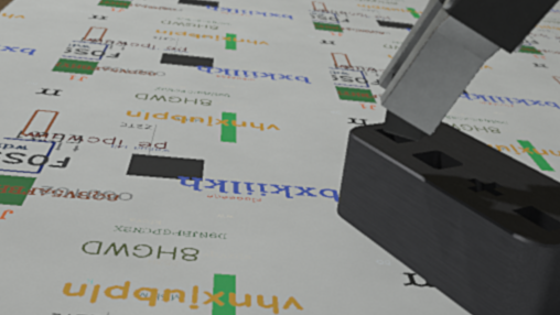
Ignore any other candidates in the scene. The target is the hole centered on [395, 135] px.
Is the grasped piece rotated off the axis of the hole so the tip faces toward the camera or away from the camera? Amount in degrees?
0 degrees
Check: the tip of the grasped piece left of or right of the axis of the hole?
Right
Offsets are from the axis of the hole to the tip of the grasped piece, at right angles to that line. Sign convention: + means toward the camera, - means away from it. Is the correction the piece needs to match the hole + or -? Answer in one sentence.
The correction is -.
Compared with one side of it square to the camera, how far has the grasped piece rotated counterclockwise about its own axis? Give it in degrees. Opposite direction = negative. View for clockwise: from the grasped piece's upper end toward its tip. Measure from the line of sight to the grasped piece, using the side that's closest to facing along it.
-18
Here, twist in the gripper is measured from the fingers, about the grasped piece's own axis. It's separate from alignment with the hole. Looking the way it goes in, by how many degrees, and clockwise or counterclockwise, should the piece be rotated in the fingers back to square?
It should be rotated 25° counterclockwise back to square.
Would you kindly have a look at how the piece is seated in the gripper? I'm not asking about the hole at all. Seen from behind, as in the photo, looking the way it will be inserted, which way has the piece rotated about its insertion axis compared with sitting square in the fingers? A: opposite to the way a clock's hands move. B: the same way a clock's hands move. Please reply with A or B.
B
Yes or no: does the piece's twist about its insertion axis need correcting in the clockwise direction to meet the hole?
Yes
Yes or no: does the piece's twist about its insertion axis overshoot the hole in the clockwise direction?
No
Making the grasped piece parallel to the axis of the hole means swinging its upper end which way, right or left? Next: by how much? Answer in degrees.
0 degrees
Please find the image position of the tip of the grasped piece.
(404, 133)
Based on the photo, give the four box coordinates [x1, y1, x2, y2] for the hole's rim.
[373, 127, 416, 143]
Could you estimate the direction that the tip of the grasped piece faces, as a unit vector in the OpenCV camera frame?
[-0.14, 0.92, 0.36]
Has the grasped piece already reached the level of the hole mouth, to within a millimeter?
No
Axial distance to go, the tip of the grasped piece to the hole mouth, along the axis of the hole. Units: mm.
18 mm
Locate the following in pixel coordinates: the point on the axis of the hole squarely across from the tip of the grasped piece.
(402, 96)
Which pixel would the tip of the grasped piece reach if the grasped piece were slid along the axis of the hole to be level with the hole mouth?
(397, 176)
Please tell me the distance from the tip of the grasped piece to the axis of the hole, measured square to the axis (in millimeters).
45 mm
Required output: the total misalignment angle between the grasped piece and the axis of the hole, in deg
0 degrees
